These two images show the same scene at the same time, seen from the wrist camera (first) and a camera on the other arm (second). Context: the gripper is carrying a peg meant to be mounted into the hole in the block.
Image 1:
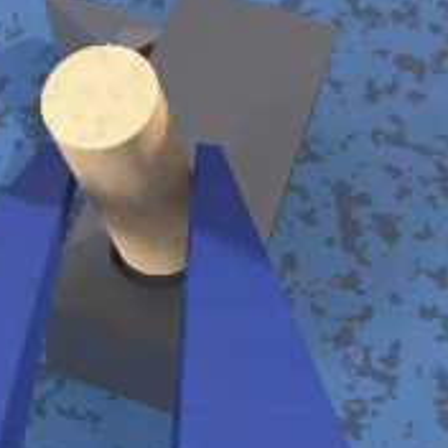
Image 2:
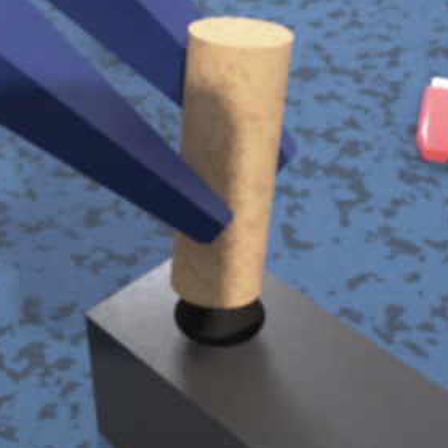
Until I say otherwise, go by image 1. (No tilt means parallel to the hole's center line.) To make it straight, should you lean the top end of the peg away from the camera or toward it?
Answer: away
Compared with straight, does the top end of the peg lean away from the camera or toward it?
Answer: toward
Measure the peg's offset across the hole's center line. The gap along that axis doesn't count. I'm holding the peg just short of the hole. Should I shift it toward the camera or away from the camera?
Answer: I should shift it away from the camera.
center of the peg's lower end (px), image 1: x=162, y=230
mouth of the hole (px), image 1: x=157, y=245
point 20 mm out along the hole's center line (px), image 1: x=163, y=192
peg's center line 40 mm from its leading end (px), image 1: x=109, y=118
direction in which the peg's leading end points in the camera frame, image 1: [0.14, 0.52, 0.84]
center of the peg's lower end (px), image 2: x=215, y=284
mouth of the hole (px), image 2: x=219, y=313
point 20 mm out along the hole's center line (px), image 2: x=221, y=232
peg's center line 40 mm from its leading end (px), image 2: x=236, y=71
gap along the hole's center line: 7.7 mm
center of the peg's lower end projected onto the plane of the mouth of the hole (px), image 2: x=214, y=313
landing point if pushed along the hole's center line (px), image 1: x=160, y=249
